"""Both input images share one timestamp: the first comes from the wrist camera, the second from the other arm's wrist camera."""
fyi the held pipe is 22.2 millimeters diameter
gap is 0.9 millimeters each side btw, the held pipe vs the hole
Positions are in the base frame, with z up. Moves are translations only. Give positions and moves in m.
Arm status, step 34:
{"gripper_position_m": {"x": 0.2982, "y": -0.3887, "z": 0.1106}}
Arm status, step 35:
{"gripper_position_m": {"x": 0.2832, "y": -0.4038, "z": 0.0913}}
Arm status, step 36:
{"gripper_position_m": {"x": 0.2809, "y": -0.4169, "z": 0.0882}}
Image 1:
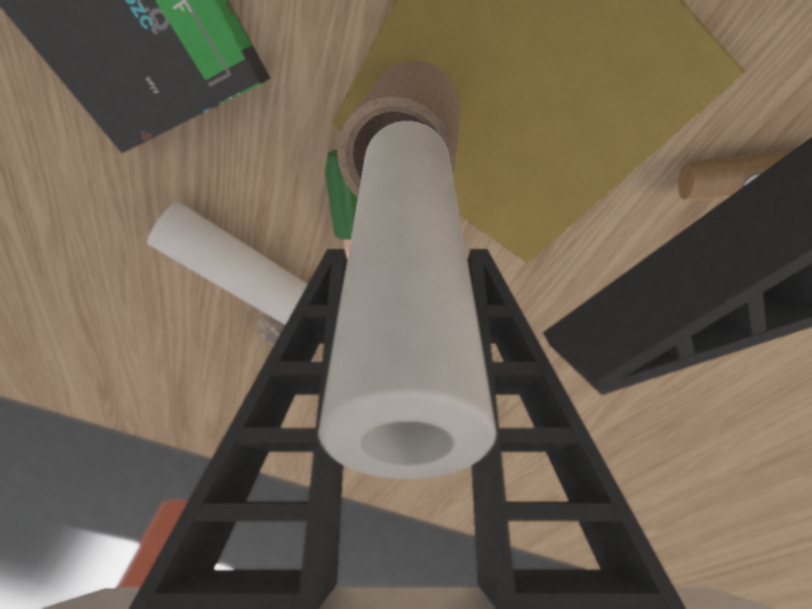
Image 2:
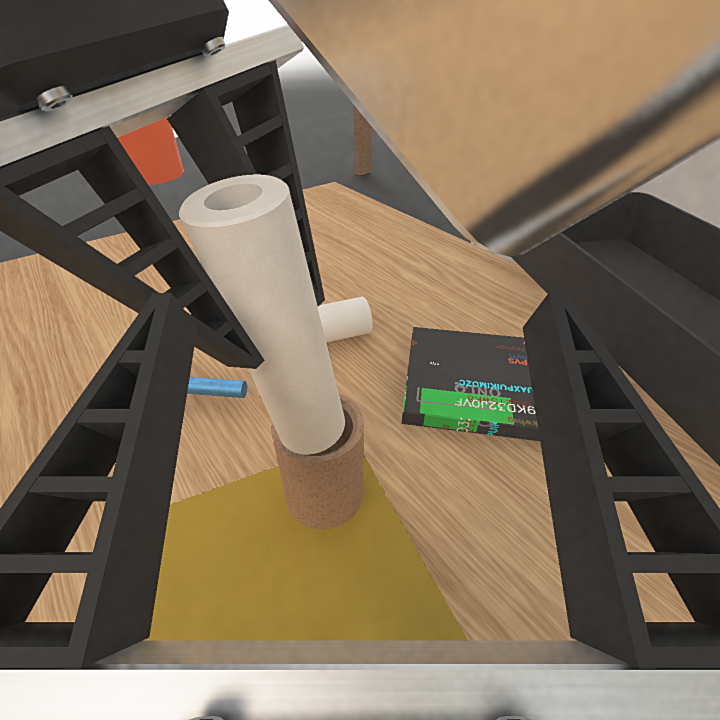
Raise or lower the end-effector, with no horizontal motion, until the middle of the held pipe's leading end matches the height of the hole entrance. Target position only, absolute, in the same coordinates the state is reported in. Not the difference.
{"x": 0.2809, "y": -0.4169, "z": 0.0855}
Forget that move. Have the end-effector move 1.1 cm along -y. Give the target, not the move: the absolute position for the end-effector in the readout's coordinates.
{"x": 0.2809, "y": -0.4279, "z": 0.0882}
